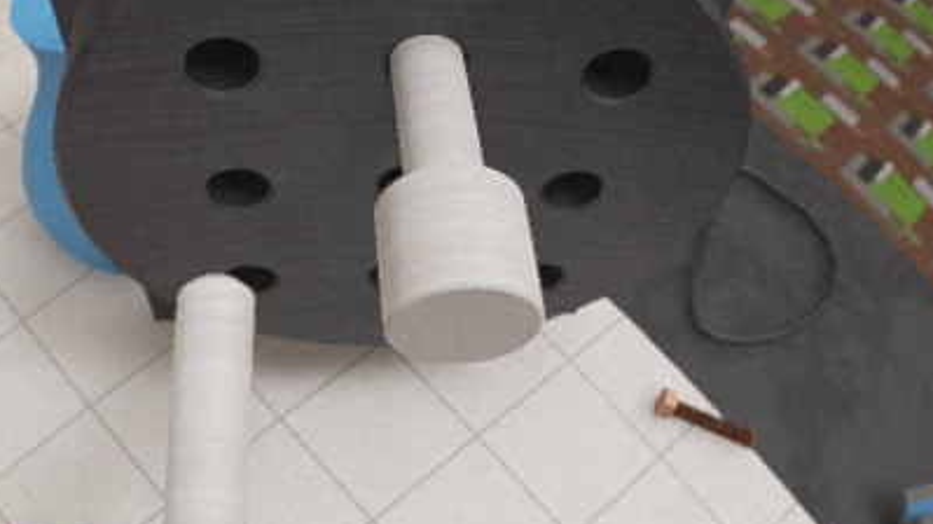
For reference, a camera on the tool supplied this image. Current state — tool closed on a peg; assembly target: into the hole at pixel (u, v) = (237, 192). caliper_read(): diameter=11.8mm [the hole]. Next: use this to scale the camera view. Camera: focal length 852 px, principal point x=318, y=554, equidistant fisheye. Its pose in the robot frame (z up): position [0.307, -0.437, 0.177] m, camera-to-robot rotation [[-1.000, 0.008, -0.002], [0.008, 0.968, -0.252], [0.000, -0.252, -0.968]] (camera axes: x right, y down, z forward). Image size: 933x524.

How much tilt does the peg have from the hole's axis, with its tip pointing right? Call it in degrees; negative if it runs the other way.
2
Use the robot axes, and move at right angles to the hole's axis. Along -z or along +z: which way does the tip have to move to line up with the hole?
-z
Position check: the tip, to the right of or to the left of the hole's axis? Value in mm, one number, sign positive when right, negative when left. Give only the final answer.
-3.1
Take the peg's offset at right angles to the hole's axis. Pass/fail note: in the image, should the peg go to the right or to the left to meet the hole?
To the right
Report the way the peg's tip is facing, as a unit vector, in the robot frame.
[-0.01, -1.00, 0.00]
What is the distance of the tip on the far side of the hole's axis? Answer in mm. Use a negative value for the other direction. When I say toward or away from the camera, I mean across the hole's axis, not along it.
-16.5
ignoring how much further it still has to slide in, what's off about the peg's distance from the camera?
it's too close
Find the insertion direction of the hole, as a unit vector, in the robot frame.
[0.03, -1.00, 0.00]
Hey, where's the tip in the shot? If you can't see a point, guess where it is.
x=217, y=288
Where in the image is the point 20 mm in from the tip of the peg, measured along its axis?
x=210, y=407
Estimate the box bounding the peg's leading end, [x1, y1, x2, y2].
[192, 274, 242, 300]
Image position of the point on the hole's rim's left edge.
x=205, y=192
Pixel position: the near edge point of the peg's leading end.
x=217, y=274
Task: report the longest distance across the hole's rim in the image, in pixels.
63
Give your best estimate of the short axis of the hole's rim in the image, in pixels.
39
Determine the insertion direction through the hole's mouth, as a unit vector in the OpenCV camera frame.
[-0.03, -0.97, 0.25]
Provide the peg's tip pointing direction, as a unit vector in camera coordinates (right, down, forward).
[0.00, -0.97, 0.25]
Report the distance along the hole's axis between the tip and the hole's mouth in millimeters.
32.3 mm
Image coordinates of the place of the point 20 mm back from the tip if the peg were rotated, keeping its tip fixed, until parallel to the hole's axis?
x=215, y=407
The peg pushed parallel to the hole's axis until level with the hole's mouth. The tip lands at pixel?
x=221, y=132
